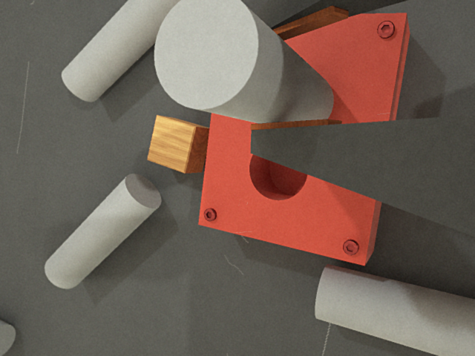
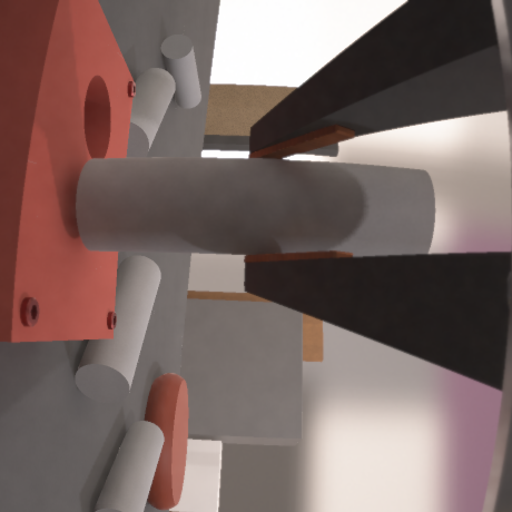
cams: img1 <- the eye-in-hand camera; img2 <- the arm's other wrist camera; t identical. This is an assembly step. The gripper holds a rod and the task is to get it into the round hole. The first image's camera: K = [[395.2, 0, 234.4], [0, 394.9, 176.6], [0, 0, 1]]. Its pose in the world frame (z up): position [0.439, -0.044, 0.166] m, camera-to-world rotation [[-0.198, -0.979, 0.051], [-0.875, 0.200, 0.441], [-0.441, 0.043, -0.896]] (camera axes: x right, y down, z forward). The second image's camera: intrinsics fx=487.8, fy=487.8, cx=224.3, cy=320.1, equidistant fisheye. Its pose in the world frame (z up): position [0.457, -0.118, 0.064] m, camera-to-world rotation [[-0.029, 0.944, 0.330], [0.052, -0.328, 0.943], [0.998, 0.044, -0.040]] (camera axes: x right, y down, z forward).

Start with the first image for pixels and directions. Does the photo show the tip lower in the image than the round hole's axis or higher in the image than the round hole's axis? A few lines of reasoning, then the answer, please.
Tip at (303, 102), round hole at (277, 169)
Gap along the axis ≈ 3.7 mm
Pushed straight in, it lands at (305, 103)
Its miss has a component of 69.5 px toward the top of the picture
Scale that way ≈ 2.69 px/mm
Offset = 69.5 / 2.69 = 25.8 mm
Answer: Higher
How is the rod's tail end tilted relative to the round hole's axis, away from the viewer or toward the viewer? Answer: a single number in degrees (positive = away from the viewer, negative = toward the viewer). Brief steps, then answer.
If it were straight, the rod would be seen about 18° from end-on
It's seen about 16° from end-on
Its tail end leans 18 - 16 = 2° toward the viewer, so its tip points away from the viewer
Answer: -2
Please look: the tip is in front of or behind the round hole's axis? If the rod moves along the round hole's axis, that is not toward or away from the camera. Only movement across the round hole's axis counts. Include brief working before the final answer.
The first image: tip at (303, 102), round hole at (277, 169)
The second image: tip at (93, 204), round hole at (98, 119)
Let g be the gap along the axis, d the offset away from the first image's camera, and s the offset downward in the first image
s ≈ -25.8 mm
In the first image it looks -10.7 mm out along the axis: 0.34 g + 0.91 d + 0.23 s = -10.7
In the second image it looks -1.7 mm out along the axis: 0.95 g + 0.27 d + 0.14 s = -1.7
Solving: g = 3.9 mm, d = -6.7 mm
Answer: In front
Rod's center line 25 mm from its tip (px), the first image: (282, 91)
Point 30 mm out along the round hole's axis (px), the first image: (244, 172)
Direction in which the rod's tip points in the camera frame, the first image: [0.40, -0.04, 0.91]
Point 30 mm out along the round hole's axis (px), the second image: (213, 117)
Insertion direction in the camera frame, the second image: [-1.00, -0.04, 0.04]
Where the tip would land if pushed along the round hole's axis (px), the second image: (78, 205)
